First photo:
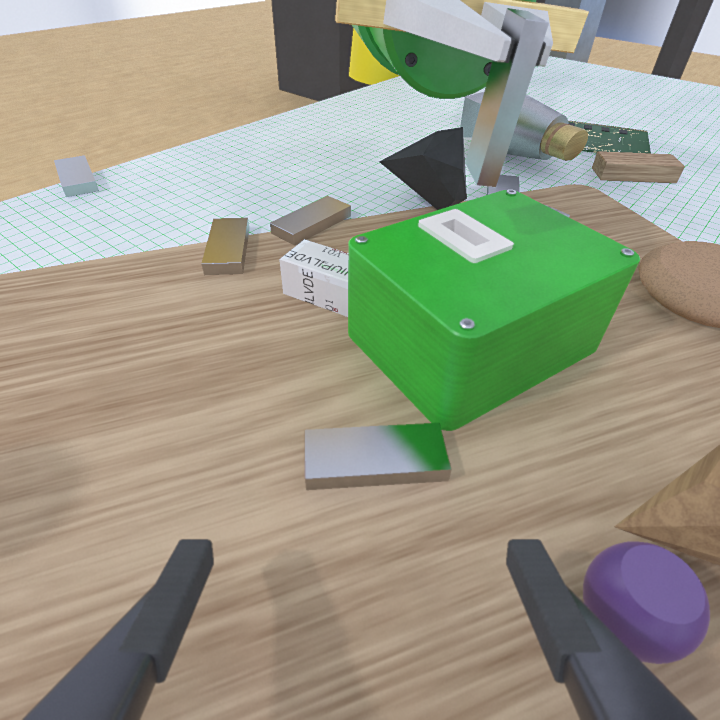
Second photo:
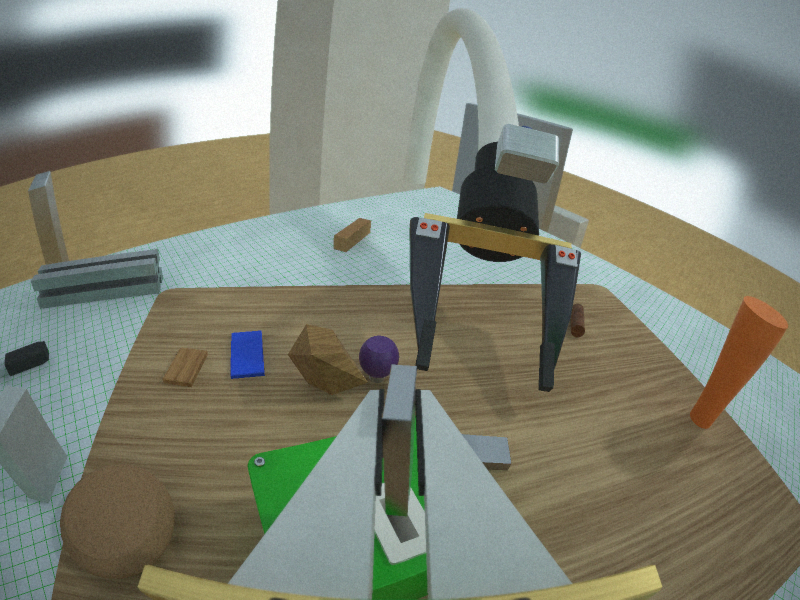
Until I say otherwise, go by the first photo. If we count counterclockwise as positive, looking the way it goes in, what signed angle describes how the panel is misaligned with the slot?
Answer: -30°
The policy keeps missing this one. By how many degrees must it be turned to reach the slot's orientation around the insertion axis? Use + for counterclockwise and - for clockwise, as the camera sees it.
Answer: 30°
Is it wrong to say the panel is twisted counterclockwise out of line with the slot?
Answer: Yes
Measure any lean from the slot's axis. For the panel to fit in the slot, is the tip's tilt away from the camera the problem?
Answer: No
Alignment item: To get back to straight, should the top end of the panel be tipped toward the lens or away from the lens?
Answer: The top end should be tipped 2° toward the lens.
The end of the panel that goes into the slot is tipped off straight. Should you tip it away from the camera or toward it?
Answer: away
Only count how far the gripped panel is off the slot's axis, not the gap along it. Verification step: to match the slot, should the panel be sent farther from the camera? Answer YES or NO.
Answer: NO
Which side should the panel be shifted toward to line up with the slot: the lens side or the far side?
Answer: the lens side
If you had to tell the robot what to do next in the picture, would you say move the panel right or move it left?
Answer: I'd say move it left.
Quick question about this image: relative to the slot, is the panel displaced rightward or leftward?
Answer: It's displaced rightward.
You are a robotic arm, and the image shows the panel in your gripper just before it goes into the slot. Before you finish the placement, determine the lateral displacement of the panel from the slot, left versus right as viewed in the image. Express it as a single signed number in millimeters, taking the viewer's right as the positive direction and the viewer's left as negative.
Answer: +1.5 mm
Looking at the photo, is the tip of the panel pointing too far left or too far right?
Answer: It's pointing too far left.
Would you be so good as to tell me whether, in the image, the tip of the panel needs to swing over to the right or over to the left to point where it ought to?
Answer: It needs to swing 6° over to the right.
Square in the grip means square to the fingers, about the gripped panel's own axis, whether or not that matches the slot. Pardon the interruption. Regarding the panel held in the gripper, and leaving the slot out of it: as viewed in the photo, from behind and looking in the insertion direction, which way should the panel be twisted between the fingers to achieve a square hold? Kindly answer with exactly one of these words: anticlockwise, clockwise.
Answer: anticlockwise
